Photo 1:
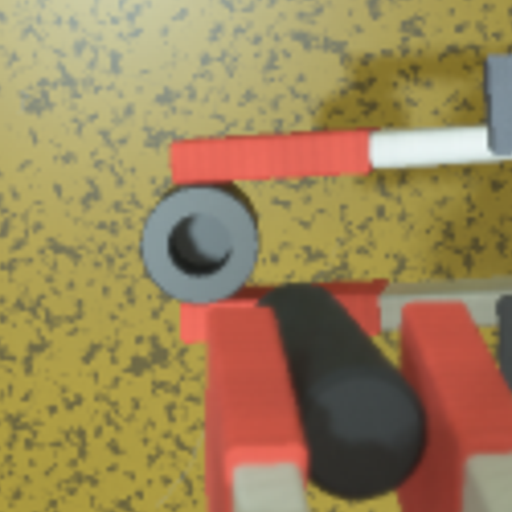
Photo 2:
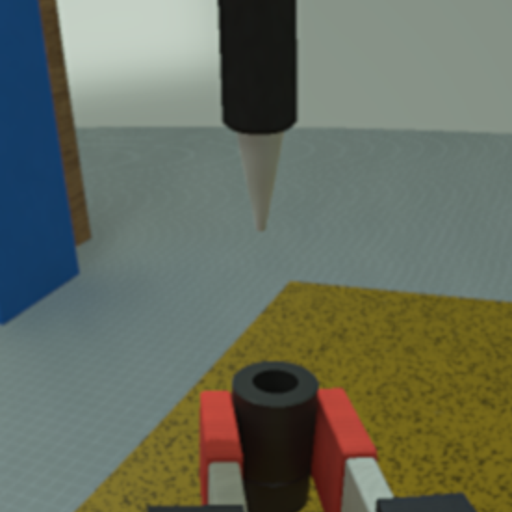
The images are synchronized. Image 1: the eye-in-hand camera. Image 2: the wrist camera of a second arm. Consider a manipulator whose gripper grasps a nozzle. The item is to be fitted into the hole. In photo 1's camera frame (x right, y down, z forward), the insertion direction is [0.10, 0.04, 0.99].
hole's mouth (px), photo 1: (199, 245)
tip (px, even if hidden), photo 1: (282, 308)
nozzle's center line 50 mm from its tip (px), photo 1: (325, 378)
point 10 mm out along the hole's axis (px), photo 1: (197, 251)
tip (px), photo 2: (260, 229)
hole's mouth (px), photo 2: (275, 381)
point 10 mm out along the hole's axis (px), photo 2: (277, 341)
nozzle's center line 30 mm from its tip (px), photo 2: (258, 69)
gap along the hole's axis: 40 mm
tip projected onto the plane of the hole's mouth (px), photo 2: (255, 412)
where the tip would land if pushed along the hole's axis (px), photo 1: (277, 275)
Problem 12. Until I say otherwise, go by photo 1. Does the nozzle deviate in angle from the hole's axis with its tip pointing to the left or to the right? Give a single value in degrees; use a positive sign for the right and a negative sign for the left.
-5
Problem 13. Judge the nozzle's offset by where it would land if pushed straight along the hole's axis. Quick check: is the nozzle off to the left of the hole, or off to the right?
It's off to the right.
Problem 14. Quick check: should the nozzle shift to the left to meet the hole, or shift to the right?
It should shift to the left.
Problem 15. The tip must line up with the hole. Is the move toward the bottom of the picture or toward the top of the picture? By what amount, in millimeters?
up, 5 mm
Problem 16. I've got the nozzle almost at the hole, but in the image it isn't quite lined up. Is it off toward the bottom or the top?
bottom
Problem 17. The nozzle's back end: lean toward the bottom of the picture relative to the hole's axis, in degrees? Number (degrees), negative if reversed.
1
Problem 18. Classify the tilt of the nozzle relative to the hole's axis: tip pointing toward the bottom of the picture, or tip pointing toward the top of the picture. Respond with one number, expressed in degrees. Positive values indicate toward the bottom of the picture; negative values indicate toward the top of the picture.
-1
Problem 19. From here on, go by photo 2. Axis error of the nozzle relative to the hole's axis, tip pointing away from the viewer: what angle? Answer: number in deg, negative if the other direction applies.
5
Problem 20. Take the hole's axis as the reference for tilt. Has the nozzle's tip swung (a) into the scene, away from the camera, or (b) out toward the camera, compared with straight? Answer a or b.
a
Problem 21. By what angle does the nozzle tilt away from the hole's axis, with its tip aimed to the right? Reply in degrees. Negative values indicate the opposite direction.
1
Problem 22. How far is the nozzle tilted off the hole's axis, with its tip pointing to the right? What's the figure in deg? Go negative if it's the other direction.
1
